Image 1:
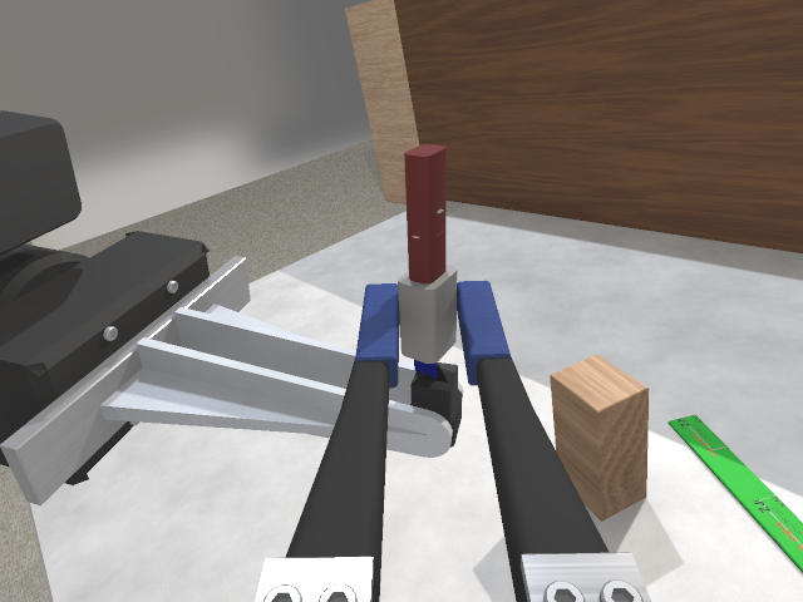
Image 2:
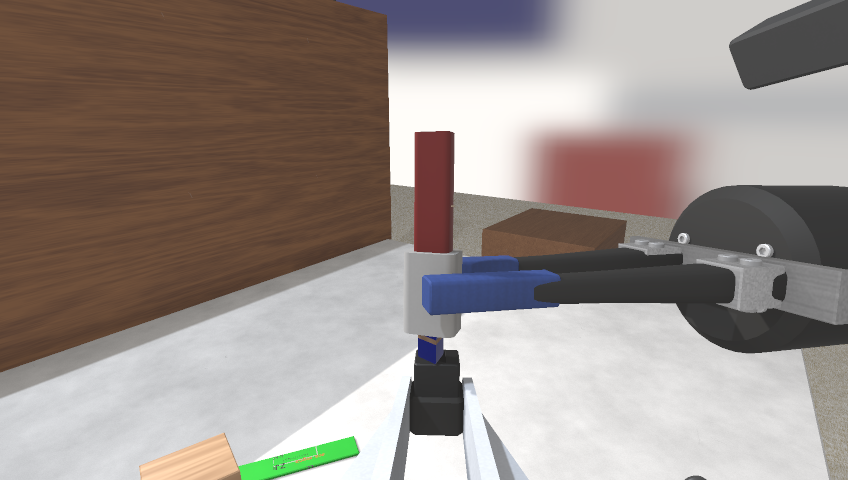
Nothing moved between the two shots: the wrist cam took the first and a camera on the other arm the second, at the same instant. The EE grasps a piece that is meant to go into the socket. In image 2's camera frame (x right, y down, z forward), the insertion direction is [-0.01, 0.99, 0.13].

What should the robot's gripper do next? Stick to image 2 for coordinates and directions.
Roll the piece 17° counterclockwise, as seen from its back end. Move the piece 1.6 mm right and 2.1 mm away from the camera. Then slide it straight in.
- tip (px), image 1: (429, 370)
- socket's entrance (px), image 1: (434, 374)
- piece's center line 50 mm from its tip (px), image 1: (427, 230)
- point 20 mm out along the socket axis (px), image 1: (434, 323)
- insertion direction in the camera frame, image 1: [0.04, 0.87, 0.50]
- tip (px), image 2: (432, 358)
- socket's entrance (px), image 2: (437, 356)
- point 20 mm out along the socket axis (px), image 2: (437, 298)
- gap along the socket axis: 0.1 mm
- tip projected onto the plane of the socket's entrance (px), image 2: (432, 358)
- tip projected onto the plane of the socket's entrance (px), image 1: (429, 371)
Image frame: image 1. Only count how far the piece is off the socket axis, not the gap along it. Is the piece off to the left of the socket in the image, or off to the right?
It's off to the left.
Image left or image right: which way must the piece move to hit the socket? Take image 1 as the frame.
Image right
